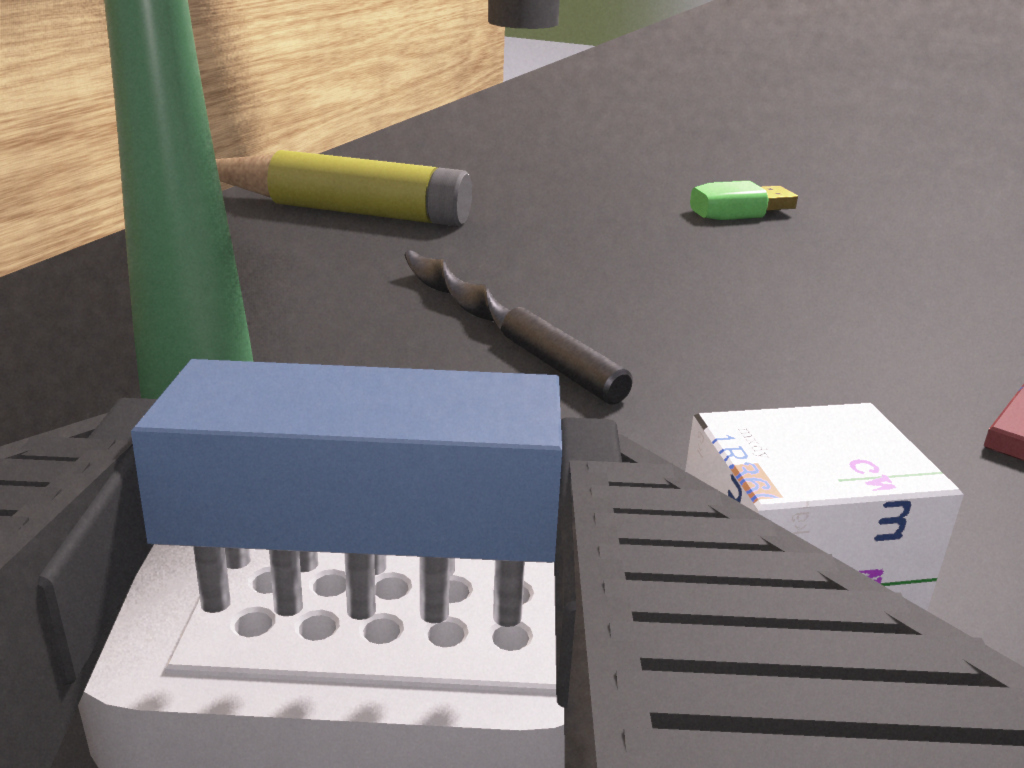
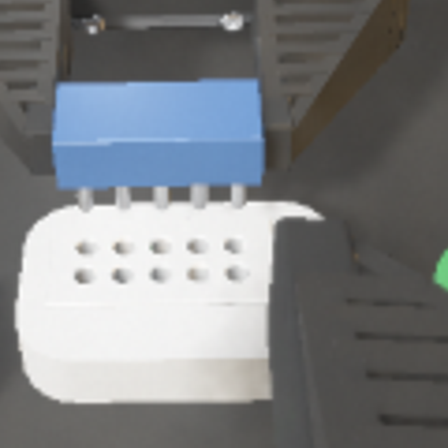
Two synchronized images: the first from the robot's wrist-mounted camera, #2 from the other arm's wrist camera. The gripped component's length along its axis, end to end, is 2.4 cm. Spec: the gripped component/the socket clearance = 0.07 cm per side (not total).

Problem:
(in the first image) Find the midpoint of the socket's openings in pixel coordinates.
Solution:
(386, 606)
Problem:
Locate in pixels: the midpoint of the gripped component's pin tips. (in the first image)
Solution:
(367, 588)
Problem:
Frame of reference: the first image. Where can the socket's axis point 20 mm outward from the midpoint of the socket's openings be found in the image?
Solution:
(381, 475)
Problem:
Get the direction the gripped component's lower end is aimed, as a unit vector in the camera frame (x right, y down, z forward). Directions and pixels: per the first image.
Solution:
[-0.04, 0.90, 0.42]
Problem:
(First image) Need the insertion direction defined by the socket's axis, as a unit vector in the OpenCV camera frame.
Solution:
[-0.03, 0.88, 0.48]
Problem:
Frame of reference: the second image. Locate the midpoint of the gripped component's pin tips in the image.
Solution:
(162, 191)
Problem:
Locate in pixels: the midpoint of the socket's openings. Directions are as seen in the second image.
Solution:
(161, 259)
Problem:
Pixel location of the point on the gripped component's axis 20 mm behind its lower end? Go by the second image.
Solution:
(158, 123)
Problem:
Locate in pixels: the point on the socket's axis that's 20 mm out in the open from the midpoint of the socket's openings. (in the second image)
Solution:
(157, 191)
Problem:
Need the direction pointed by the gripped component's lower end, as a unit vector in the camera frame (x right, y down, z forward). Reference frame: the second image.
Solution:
[0.04, 0.68, 0.73]
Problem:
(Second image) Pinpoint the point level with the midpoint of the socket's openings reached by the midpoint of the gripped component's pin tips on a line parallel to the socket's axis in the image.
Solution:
(163, 227)
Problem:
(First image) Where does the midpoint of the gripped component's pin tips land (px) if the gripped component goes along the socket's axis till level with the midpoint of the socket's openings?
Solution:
(370, 660)
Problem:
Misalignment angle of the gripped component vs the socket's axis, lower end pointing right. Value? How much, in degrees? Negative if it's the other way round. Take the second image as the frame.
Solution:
0
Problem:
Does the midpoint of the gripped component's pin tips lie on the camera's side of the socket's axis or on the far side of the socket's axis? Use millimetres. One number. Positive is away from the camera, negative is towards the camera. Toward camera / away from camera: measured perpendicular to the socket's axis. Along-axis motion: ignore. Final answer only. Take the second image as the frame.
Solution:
9.5
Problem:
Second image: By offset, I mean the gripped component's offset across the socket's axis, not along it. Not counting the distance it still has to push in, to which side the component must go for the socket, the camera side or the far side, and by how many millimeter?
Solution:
To the camera side, 9.5 mm.
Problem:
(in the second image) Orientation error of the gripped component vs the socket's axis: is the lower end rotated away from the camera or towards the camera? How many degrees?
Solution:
Away, 3 degrees
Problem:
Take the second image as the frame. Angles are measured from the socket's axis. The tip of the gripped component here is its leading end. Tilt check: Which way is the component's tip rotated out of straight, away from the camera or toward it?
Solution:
The tip is rotated 3° away from the camera.
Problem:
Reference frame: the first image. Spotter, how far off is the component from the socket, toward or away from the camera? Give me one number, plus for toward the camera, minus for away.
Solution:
+9.3 mm
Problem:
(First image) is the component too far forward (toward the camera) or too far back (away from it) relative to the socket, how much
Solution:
too far forward, 9.3 mm
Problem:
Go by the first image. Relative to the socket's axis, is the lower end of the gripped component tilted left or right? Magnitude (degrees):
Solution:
Left, 1 degree
